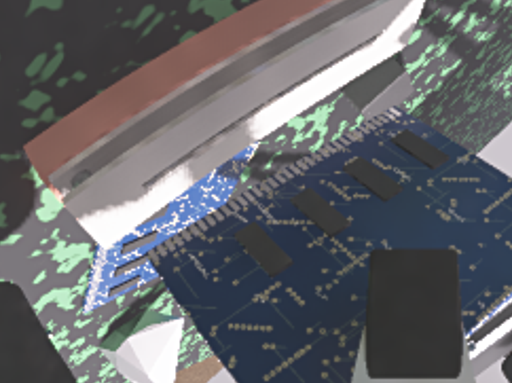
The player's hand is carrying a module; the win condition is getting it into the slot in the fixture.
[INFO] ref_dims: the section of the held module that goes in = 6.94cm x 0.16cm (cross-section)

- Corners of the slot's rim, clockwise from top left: (142, 185), (381, 33), (378, 42), (146, 192)

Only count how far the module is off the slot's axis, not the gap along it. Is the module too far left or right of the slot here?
left

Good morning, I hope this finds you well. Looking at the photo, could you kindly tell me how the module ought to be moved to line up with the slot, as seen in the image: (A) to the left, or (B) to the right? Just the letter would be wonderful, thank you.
B
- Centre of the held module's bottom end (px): (280, 173)

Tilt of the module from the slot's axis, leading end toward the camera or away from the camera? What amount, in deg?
24 degrees away
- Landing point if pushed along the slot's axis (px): (238, 122)

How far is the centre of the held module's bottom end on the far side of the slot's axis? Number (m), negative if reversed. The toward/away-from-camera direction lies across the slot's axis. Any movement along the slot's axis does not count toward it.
-0.0041

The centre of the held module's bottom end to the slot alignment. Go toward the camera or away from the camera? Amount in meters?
0.0041 m away
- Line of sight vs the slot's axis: 65 degrees

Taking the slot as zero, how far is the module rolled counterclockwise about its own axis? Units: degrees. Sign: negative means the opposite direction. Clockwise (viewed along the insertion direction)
-6

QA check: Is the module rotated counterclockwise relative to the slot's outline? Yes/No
No
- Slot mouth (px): (270, 104)
